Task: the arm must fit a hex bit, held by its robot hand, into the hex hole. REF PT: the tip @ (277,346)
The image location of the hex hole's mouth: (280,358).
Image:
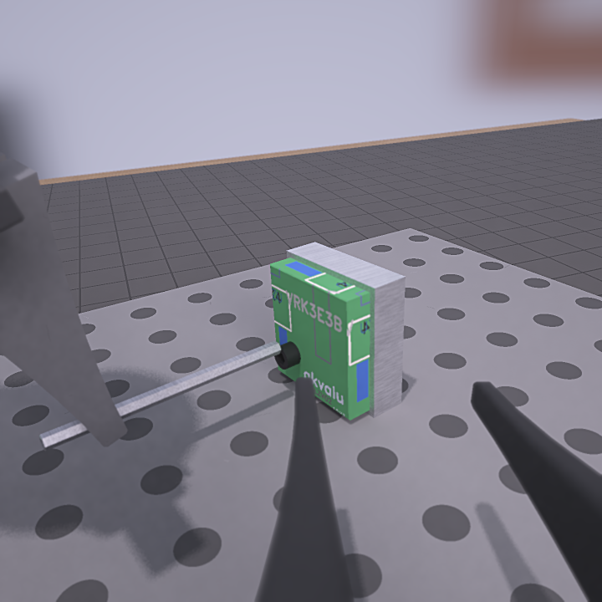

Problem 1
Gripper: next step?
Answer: Move the hex bit 4.2 mm down in the image and 9.1 mm away from the camera. Then slide it straight in.
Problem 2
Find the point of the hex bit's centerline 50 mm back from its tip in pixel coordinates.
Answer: (146,400)
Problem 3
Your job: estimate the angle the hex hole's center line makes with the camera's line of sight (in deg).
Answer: 62.2 deg
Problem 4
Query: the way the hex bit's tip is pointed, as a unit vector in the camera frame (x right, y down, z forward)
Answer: [0.80, -0.29, 0.53]
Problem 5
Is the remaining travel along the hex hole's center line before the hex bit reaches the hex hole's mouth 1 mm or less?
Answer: no
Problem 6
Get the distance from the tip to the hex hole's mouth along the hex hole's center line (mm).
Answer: 4.1 mm
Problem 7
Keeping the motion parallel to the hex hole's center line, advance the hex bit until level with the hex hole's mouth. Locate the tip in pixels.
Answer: (287,343)
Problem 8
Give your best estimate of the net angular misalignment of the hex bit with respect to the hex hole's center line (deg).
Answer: 0.0 deg
